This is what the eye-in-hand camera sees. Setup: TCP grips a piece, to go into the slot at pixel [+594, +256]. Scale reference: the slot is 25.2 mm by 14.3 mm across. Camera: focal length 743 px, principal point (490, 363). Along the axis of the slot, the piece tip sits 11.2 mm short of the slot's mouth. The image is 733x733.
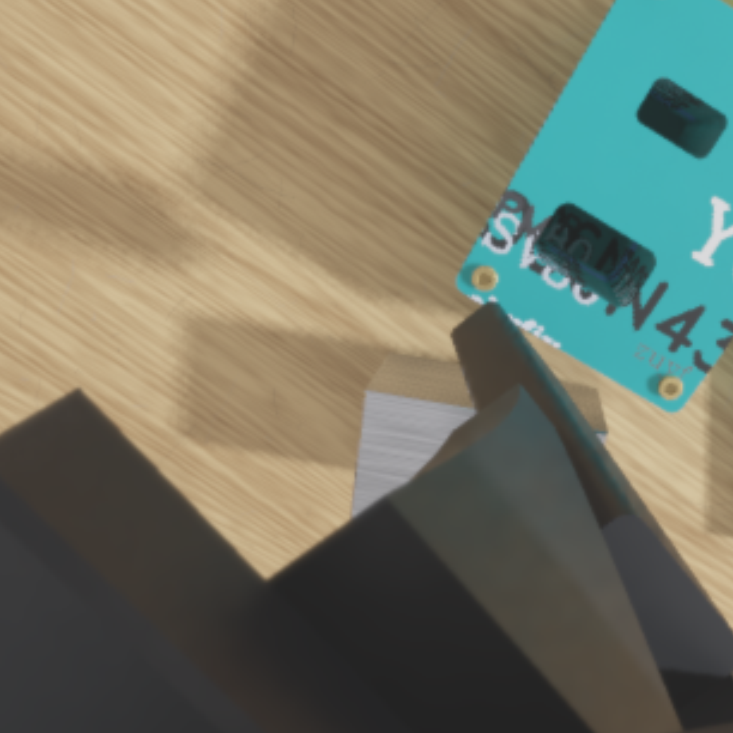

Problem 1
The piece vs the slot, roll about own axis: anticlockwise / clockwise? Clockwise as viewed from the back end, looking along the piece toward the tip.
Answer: clockwise

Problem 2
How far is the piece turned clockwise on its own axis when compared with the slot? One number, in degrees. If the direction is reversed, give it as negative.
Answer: +22

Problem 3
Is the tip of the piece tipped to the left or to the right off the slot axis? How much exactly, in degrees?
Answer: left, 11°

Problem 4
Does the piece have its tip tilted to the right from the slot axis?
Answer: no

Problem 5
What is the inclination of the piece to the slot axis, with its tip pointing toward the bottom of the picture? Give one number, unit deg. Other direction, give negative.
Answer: -1

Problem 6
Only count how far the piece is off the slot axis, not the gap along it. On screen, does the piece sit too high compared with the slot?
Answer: No

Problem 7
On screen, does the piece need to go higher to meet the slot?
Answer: Yes

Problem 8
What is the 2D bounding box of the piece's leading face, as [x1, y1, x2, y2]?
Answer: [446, 296, 558, 413]

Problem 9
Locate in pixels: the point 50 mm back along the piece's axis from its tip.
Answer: (555, 455)

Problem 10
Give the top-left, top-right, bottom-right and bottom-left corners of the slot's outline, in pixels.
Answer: (562, 197), (662, 257), (625, 312), (528, 254)

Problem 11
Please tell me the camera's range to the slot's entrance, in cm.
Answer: 16.5 cm

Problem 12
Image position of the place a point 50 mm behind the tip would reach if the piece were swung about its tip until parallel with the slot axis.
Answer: (490, 453)

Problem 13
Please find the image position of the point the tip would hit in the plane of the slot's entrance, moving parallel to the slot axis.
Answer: (505, 342)
